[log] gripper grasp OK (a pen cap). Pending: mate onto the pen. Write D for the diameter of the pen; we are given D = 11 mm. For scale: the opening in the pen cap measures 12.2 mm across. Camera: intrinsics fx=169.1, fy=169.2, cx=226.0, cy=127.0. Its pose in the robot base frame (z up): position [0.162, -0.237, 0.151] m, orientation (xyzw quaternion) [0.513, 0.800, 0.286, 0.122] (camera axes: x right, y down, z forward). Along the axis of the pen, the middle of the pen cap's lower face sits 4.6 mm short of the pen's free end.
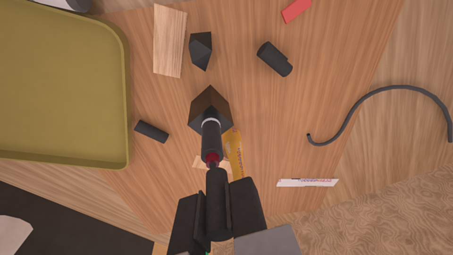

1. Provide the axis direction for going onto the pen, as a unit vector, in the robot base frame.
[0.00, 0.00, -1.00]
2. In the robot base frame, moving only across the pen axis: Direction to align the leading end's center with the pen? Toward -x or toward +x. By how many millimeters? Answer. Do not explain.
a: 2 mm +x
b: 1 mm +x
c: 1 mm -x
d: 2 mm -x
a
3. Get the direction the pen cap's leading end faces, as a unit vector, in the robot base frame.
[0.00, 0.00, -1.00]
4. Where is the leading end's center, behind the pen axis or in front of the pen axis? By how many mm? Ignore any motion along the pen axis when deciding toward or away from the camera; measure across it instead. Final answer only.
in front, 1 mm
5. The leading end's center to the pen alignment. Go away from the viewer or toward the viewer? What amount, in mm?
away, 1 mm
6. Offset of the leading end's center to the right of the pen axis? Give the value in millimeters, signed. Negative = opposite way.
2
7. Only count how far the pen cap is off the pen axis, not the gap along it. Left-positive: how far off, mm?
-2 mm
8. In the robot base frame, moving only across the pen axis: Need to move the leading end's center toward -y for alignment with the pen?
yes
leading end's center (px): (216, 174)
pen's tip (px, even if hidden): (212, 169)
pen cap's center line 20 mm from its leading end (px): (218, 201)
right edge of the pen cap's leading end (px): (227, 173)
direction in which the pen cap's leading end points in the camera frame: [-0.10, -0.58, 0.81]
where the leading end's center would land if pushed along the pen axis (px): (216, 168)
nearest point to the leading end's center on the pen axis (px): (213, 175)
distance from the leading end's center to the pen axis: 3 mm
